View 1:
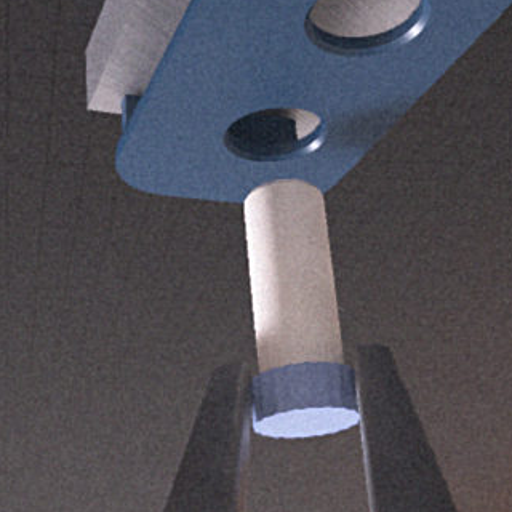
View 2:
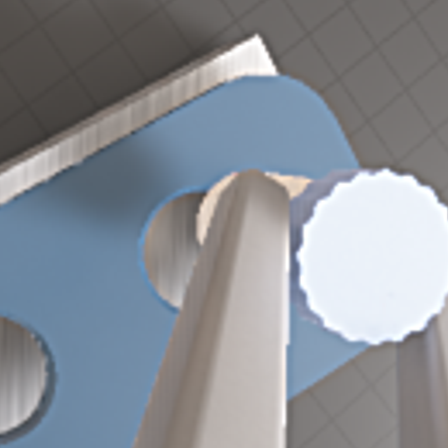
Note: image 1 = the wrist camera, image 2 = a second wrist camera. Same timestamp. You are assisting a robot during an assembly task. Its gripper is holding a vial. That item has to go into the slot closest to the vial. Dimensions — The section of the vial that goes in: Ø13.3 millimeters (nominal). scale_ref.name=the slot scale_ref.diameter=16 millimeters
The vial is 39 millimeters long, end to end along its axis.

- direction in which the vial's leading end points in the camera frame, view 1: [-0.10, -0.92, 0.39]
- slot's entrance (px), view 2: (204, 252)
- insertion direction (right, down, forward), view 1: [-0.10, -0.93, 0.35]
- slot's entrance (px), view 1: (275, 136)
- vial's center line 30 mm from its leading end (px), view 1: (301, 365)
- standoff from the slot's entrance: 9.0 mm
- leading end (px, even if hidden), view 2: (247, 224)
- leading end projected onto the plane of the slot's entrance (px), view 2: (223, 220)
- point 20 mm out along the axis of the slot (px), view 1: (287, 245)
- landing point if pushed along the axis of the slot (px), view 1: (278, 150)
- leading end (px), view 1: (283, 197)
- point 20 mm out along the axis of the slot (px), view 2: (258, 265)
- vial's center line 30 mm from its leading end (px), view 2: (341, 248)

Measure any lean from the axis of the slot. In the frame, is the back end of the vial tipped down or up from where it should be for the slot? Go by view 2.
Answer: down

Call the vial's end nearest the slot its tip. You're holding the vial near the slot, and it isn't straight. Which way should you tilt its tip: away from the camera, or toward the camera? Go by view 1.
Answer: toward

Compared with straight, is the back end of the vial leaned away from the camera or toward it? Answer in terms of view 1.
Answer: Toward the camera
